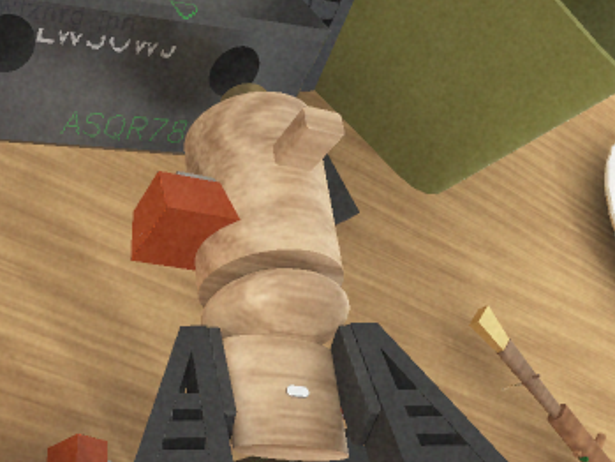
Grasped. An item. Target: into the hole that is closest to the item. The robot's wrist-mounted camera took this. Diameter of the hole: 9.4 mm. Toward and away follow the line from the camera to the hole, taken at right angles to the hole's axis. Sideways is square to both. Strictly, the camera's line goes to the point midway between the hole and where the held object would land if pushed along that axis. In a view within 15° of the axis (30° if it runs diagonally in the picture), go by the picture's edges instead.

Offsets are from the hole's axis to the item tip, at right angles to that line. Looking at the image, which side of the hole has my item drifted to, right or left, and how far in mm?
Left, 1.5 mm

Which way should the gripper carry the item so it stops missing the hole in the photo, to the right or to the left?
It should carry it to the right.

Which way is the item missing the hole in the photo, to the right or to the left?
It's missing it to the left.

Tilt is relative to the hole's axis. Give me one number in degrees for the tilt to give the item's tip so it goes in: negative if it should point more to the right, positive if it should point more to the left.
+19.2°

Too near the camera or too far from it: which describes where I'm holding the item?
Too far from it.

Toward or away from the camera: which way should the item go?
Toward the camera

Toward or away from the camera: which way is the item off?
Away from the camera

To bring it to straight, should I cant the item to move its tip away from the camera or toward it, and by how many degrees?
Tip away from the camera, 2.3°

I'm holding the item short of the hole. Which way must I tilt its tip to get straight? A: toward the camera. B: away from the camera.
B
